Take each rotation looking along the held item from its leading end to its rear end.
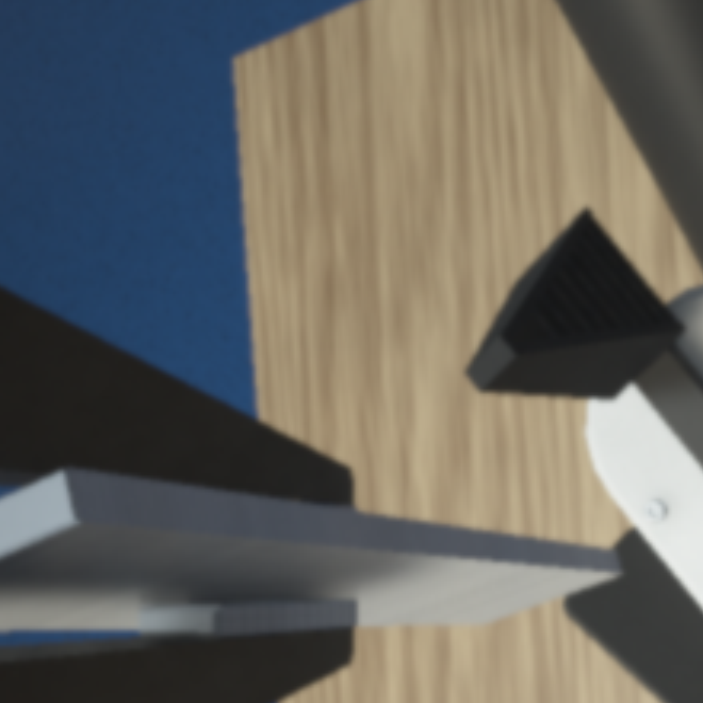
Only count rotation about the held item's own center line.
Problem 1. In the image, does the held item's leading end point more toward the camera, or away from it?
Away
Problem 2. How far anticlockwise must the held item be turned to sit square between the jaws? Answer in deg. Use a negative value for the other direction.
19
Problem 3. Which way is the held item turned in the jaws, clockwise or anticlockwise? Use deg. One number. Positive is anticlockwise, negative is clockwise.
-19
